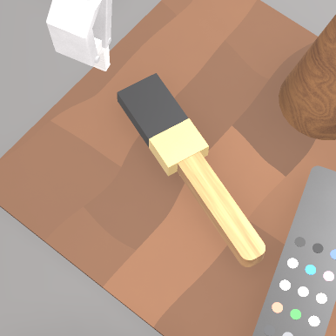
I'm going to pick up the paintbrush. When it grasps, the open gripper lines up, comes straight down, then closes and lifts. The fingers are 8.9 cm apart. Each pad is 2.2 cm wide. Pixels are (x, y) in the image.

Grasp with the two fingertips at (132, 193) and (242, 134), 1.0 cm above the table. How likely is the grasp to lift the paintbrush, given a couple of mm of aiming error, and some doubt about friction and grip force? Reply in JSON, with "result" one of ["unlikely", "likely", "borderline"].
{"result": "borderline"}
